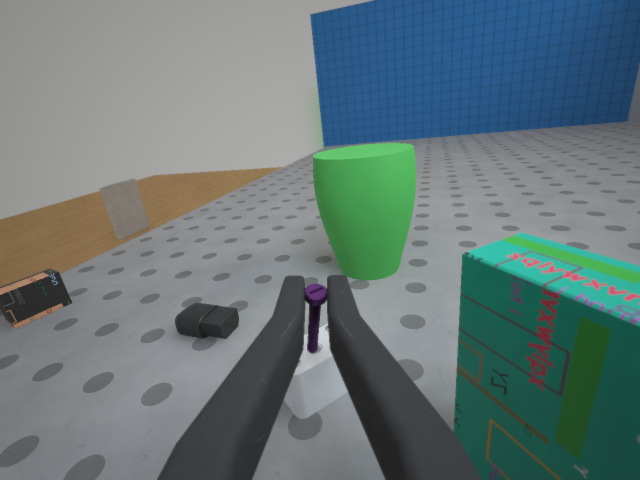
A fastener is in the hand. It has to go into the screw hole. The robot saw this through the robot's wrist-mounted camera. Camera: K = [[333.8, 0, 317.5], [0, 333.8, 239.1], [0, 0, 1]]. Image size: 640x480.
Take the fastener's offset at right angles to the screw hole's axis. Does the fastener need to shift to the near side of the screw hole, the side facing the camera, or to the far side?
far

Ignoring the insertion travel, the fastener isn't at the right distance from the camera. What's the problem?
It's too close to the camera.

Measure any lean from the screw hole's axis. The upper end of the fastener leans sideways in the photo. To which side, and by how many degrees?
Right, 7.9°

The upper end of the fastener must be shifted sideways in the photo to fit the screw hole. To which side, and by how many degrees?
Left, 7.9°

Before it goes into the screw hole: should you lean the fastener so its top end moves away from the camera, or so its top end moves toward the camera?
away

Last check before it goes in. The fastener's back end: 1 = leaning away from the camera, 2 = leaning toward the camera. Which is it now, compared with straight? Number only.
2

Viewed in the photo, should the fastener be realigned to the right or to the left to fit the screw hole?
Right

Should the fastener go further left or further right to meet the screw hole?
right

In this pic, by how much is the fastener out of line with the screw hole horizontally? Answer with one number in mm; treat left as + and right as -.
+1.0 mm
